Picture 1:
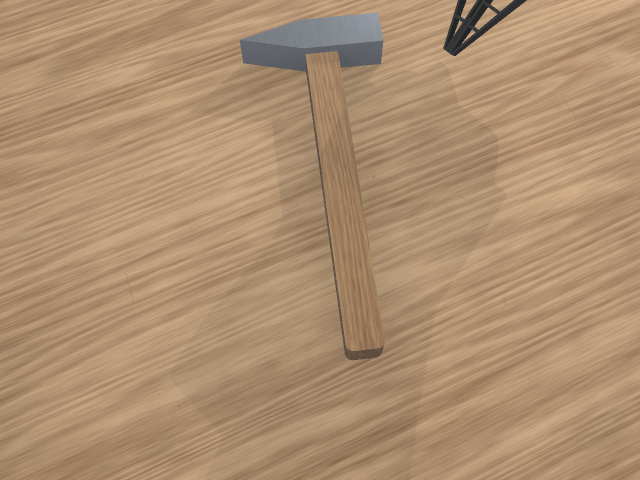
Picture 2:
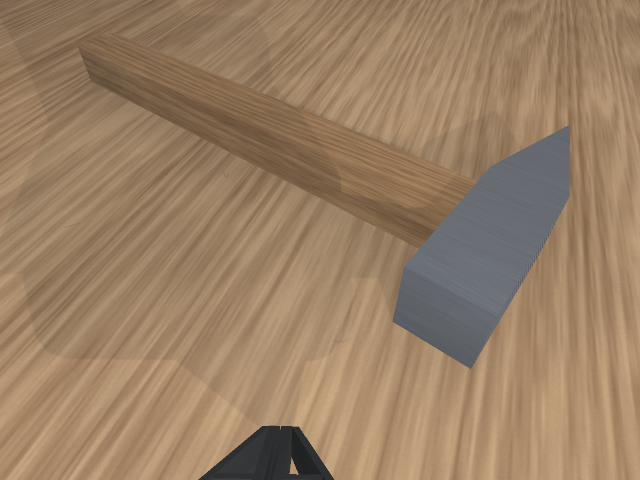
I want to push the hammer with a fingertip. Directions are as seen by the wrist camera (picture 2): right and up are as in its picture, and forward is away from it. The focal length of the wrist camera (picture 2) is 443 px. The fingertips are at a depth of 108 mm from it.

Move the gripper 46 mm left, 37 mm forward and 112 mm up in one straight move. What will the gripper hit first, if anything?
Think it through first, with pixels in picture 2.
Path of the gripper's tip: [280, 441] to [150, 50]
Height above the table: 7 mm to 59 mm
Nothing is in the way.
Answer: Nothing

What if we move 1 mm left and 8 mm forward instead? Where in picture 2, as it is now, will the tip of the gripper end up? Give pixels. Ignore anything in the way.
[279, 426]

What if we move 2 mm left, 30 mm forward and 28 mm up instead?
[283, 307]

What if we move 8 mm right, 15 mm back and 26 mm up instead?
[309, 352]

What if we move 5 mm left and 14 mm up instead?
[260, 386]
